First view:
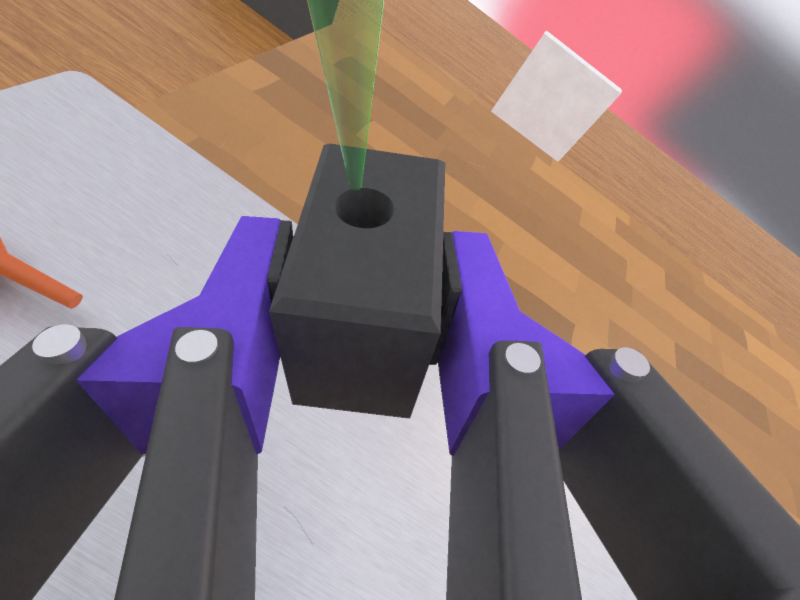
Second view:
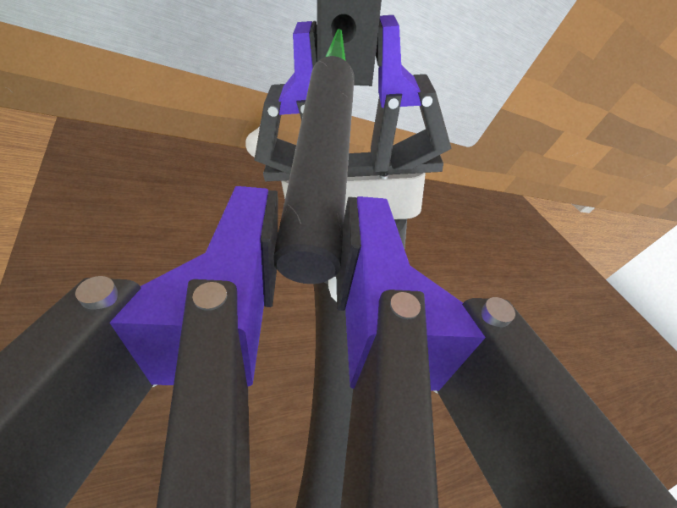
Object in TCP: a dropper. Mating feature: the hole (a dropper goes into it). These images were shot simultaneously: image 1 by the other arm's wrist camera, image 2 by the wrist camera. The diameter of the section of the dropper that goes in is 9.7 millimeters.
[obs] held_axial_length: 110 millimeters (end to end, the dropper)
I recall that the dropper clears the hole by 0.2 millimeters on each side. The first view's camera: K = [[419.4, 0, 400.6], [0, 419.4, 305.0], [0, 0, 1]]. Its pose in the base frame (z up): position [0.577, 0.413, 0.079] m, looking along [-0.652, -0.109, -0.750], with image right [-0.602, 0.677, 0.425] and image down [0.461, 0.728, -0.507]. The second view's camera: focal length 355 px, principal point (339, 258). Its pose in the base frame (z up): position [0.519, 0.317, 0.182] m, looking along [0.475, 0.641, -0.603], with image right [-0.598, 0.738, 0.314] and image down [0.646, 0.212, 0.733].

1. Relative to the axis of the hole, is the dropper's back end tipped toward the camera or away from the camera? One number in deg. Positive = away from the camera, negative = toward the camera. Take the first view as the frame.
-5
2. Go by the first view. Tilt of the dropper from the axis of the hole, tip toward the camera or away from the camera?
Away
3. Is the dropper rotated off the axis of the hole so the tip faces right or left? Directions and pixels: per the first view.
Right
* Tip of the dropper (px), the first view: (355, 186)
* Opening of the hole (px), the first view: (364, 207)
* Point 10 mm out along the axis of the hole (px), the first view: (367, 156)
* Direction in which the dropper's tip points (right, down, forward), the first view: [-0.05, 0.51, 0.86]
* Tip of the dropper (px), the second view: (339, 31)
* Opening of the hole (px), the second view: (343, 28)
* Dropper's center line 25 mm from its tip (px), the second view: (334, 64)
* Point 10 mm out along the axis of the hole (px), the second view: (343, 38)
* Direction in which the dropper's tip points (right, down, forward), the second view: [0.06, -0.82, 0.57]
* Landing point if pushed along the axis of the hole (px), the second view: (339, 28)
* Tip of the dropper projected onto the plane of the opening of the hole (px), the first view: (355, 205)
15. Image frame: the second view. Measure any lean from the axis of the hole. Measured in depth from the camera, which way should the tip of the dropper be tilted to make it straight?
Away from the camera
